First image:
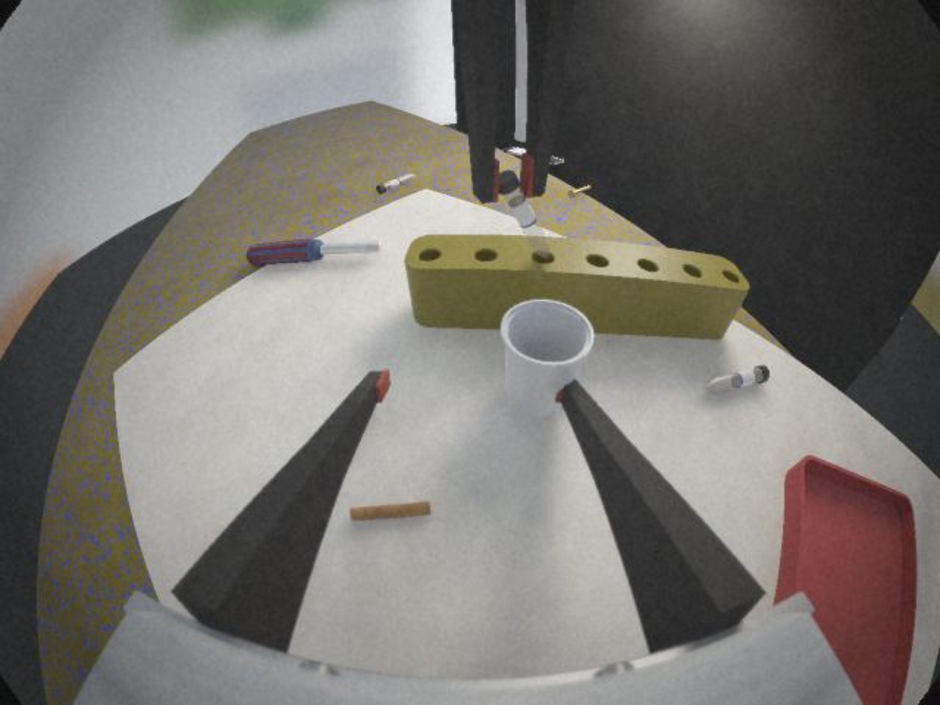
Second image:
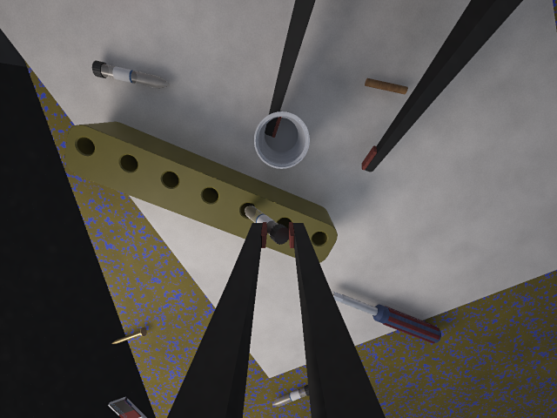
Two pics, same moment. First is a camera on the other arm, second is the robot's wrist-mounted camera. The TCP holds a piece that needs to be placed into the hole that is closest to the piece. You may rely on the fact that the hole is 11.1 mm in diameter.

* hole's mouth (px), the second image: (248, 210)
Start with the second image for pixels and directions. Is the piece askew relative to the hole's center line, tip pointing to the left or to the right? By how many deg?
left, 28 degrees
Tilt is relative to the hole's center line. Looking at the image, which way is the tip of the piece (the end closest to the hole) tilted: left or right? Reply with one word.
left
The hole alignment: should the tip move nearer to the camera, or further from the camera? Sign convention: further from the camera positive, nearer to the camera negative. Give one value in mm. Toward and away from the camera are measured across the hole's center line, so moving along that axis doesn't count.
+1.6
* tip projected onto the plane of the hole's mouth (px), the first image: (546, 258)
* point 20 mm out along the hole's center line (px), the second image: (244, 222)
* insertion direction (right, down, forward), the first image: [0.03, 0.68, 0.73]
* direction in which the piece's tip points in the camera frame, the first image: [0.48, 0.46, 0.74]
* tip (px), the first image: (546, 257)
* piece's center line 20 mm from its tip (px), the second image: (259, 217)
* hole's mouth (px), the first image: (542, 256)
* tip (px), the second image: (246, 208)
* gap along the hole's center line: 0.6 mm
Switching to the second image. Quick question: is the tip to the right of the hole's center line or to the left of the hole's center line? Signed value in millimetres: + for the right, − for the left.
-1.6
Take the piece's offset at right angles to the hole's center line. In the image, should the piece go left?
No
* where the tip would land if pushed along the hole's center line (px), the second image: (246, 207)
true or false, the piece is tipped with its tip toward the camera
false
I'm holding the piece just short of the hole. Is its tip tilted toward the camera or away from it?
Away from the camera.
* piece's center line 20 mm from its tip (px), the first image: (531, 228)
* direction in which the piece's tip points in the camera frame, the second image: [-0.49, -0.31, 0.82]
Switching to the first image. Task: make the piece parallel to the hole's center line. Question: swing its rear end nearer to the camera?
no
